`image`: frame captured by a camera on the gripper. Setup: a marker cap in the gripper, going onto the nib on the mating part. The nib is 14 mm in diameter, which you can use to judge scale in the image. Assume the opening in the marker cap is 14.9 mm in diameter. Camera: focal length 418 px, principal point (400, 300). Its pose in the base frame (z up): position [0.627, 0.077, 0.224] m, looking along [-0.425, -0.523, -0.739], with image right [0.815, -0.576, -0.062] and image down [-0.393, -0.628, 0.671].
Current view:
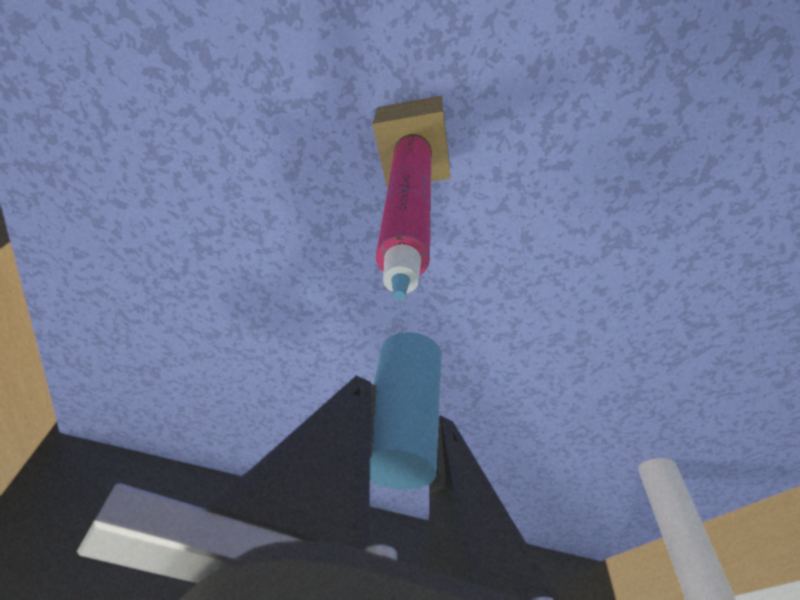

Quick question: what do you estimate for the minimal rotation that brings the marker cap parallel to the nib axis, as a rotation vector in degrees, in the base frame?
[3, 1, 0]
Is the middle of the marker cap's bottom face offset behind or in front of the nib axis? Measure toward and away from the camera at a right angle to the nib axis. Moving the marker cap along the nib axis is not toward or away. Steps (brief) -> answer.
Leading end at (411, 353), nib at (399, 295)
Gap along the axis ≈ 24.1 mm
Pushed straight on, it lands at (413, 300)
Its miss has a component of 3.5 px away from the viewer
Scale that way ≈ 2.14 px/mm
Offset = 3.5 / 2.14 = 1.6 mm
Final answer: behind
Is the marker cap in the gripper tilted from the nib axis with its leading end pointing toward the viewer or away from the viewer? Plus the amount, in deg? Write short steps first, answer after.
Leading end at (411, 353)
30 mm back along its center line: (400, 441)
If it were straight, that would be at (406, 444)
The difference has a component of 1.8 px toward the viewer
At about 2.02 px/mm, that's 1.8 / 2.02 = 0.9 mm
Its back end leans asin(0.9 / 30) = 2° that way, so its leading end points away from the viewer
Final answer: away, 2°
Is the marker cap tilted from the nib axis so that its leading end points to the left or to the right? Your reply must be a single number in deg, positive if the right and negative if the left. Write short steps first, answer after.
Leading end at (411, 353)
30 mm back along its center line: (400, 441)
If it were straight, that would be at (406, 444)
The difference has a component of 6.2 px to the left
At about 3.97 px/mm, that's 6.2 / 3.97 = 1.6 mm
Its back end leans asin(1.6 / 30) = 3° that way, so its leading end points to the right
Final answer: +3
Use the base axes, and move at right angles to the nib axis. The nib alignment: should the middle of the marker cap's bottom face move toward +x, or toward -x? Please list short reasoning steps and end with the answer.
Move to the right ≈ -5.2 mm, along [0.79, -0.61, 0.00]
Move away from the viewer ≈ -1.6 mm, along [-0.61, -0.79, 0.00]
x: -5.2 × 0.79 + -1.6 × -0.61 = -3.1 mm
Final answer: -x
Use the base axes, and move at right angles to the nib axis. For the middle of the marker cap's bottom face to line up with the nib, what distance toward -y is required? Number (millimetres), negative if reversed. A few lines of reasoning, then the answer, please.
Move to the right ≈ -5.2 mm, along [0.79, -0.61, 0.00]
Move away from the viewer ≈ -1.6 mm, along [-0.61, -0.79, 0.00]
y: -5.2 × -0.61 + -1.6 × -0.79 = 4.4 mm
Final answer: -4.4
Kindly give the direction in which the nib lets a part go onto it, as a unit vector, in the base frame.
[0.00, 0.00, -1.00]
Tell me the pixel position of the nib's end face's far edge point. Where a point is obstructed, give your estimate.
(399, 300)
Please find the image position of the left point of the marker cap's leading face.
(380, 349)
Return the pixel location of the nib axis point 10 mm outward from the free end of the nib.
(397, 316)
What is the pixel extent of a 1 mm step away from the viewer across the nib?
2.2
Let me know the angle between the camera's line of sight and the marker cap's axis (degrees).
48°
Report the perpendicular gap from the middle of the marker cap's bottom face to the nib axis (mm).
5.5 mm
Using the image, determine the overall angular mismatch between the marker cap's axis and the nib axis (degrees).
3°
